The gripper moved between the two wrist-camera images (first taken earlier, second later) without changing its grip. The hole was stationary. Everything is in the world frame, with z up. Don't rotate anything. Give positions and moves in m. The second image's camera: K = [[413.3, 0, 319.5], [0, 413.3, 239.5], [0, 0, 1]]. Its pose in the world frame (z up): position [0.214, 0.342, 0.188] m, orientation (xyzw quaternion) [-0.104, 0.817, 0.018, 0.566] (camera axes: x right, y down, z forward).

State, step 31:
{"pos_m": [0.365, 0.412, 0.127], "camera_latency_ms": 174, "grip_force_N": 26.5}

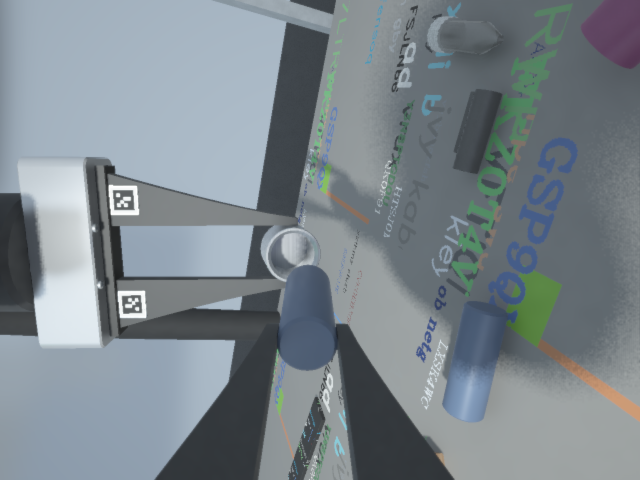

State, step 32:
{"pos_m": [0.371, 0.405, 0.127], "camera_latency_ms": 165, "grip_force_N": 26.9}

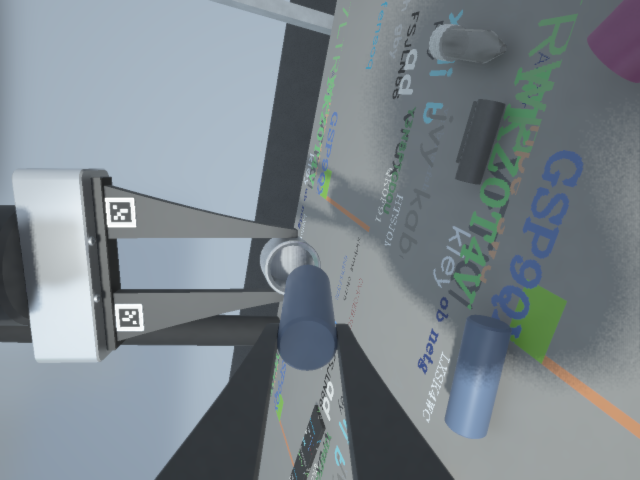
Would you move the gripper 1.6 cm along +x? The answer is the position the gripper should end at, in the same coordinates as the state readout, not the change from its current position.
[0.387, 0.405, 0.127]
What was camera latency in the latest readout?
165 ms
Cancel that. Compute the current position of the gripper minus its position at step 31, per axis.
[0.006, -0.007, 0.000]
